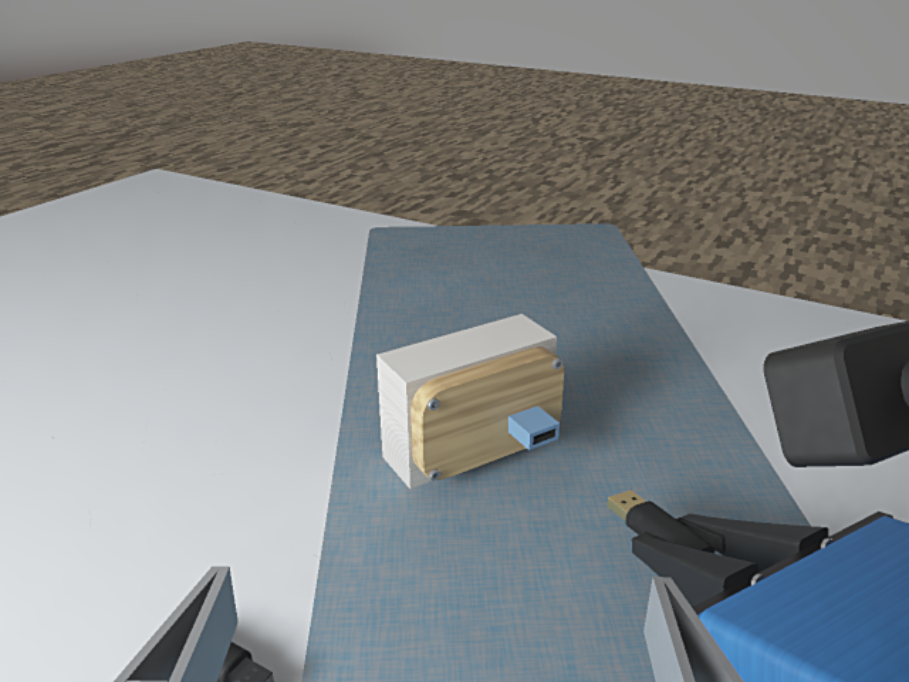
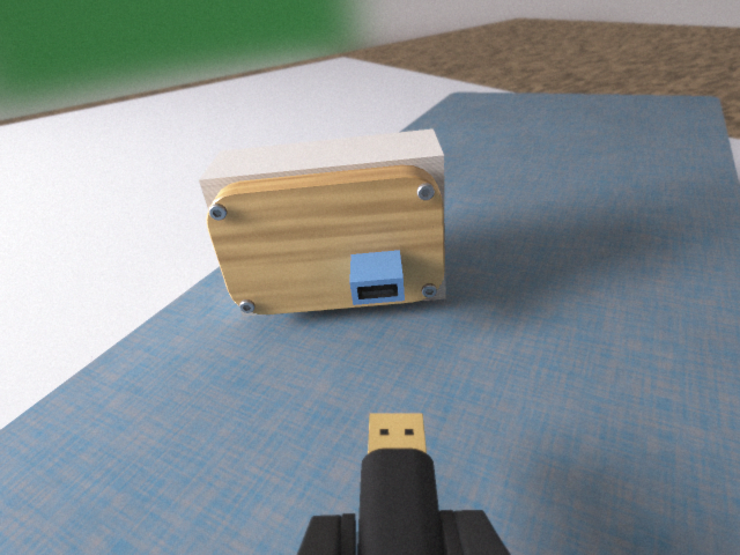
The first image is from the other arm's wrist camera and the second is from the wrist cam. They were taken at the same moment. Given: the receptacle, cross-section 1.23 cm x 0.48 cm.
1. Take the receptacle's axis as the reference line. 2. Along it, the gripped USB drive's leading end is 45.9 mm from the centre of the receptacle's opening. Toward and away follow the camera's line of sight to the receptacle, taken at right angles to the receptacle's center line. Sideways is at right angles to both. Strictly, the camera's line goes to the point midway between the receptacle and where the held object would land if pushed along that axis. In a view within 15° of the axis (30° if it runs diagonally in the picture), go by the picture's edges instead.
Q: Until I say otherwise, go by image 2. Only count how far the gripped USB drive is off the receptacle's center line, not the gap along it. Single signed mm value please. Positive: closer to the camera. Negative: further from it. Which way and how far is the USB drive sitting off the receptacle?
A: -3
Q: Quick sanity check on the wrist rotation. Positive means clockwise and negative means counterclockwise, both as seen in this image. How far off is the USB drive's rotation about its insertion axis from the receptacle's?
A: 4°
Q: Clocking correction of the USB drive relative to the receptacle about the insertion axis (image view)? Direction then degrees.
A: CCW 4 deg
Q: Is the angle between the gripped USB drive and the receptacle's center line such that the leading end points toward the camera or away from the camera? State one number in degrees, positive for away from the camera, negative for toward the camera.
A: 5
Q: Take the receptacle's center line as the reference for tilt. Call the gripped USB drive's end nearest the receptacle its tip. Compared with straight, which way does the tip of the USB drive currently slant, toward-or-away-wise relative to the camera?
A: Away from the camera
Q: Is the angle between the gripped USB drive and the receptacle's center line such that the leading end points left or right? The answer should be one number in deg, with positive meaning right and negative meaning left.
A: 2
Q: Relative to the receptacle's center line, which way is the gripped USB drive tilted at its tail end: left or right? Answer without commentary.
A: left
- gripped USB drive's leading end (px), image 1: [618, 498]
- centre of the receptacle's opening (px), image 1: [544, 436]
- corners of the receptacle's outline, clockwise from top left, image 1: [533, 436], [555, 427], [555, 436], [532, 445]
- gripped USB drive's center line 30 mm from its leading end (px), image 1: [672, 538]
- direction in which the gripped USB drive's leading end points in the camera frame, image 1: [-0.50, -0.35, 0.79]
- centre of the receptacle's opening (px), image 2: [377, 291]
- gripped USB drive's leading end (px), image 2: [395, 419]
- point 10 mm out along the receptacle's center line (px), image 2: [378, 312]
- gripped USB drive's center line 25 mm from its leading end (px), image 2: [399, 524]
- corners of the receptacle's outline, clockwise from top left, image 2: [356, 287], [397, 283], [398, 296], [358, 299]
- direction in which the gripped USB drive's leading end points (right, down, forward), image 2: [0.02, -0.49, 0.87]
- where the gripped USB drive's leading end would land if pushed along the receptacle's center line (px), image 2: [387, 298]
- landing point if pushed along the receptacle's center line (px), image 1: [549, 440]
